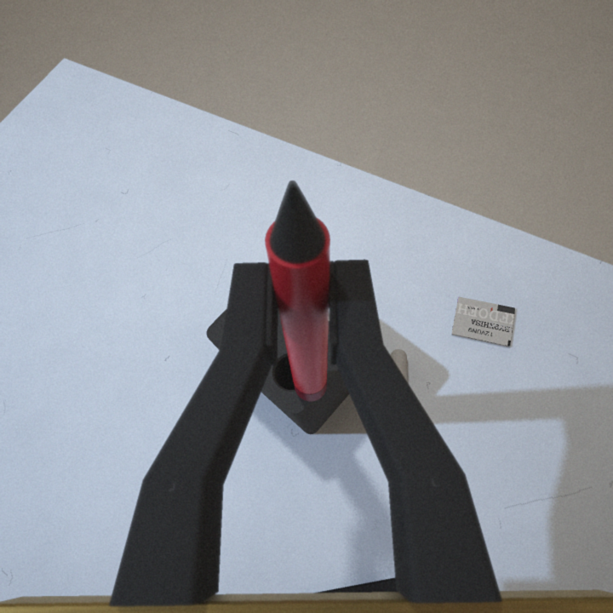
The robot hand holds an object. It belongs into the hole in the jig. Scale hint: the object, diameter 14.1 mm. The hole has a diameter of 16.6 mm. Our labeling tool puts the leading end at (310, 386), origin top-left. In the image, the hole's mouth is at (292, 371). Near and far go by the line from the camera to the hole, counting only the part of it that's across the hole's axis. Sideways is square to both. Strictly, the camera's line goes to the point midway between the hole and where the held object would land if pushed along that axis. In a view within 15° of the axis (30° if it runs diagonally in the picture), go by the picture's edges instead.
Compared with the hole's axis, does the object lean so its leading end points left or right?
Left
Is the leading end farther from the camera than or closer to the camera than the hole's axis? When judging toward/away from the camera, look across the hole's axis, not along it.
Closer
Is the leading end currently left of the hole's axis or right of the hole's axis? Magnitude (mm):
Right, 4.4 mm
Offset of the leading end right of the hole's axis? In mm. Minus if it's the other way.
+4.4
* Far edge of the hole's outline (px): (284, 356)
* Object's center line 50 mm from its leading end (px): (307, 347)
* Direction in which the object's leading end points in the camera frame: [0.03, 0.42, 0.91]
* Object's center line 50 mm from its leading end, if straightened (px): (293, 350)
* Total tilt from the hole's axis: 5.5°
